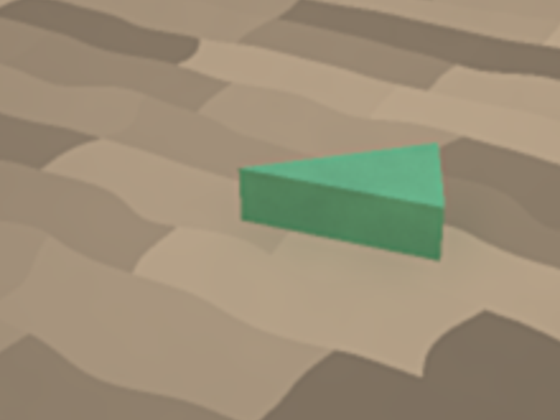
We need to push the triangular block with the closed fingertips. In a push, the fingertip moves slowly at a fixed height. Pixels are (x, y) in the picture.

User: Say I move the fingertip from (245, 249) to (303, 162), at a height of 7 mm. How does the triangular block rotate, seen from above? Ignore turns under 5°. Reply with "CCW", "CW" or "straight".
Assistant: CW
